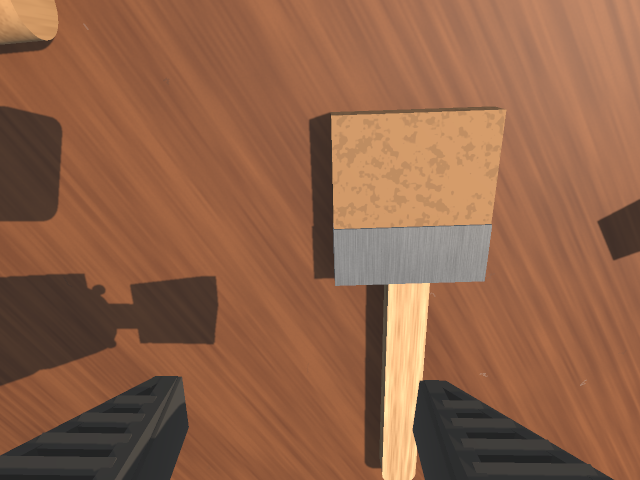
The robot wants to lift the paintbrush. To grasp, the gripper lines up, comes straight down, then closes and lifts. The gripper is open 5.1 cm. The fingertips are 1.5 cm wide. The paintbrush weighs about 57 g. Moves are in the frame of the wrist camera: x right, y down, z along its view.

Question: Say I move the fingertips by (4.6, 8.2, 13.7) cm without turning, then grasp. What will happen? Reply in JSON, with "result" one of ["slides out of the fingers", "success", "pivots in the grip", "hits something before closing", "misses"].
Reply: {"result": "success"}

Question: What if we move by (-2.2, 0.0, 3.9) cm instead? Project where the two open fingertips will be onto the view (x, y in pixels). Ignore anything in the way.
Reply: (154, 354) and (317, 357)

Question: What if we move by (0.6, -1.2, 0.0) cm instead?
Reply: (212, 347) and (441, 351)

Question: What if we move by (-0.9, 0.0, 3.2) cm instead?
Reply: (191, 360) and (362, 363)

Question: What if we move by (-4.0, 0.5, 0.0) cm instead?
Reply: (7, 426) and (237, 429)

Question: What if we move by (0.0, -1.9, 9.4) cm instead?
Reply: (253, 277) and (367, 279)

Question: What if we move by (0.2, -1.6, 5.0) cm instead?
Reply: (239, 299) and (389, 301)
